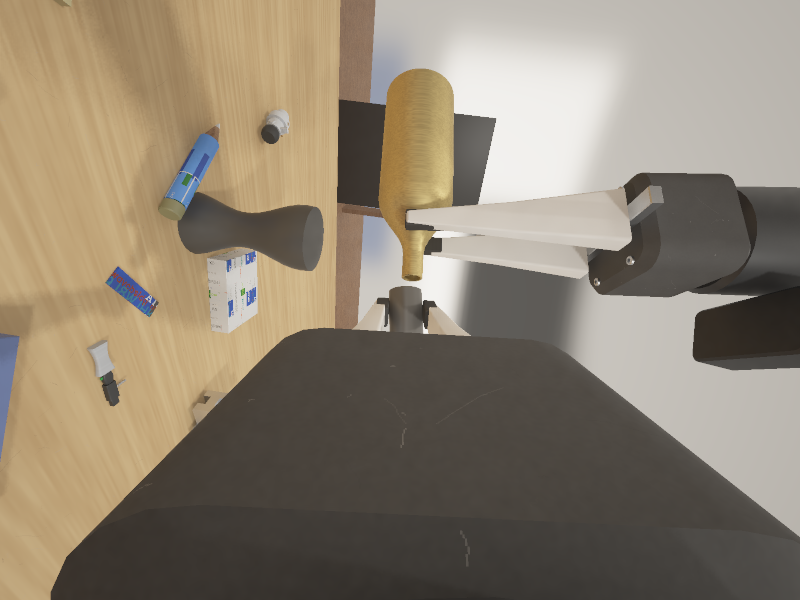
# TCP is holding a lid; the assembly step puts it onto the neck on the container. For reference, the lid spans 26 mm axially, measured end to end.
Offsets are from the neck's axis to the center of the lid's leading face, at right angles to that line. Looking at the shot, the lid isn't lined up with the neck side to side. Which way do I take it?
Right
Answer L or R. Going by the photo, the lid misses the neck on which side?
L
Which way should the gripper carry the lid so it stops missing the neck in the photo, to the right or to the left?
It should carry it to the right.
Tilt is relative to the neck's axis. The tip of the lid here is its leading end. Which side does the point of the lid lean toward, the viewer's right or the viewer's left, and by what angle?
The viewer's left, 4°
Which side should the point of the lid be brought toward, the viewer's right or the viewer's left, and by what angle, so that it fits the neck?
The viewer's right, 4°
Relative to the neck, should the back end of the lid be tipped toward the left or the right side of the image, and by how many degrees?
Toward the left side, 4 degrees
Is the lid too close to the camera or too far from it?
Too close
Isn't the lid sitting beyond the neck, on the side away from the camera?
No
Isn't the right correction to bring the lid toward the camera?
No
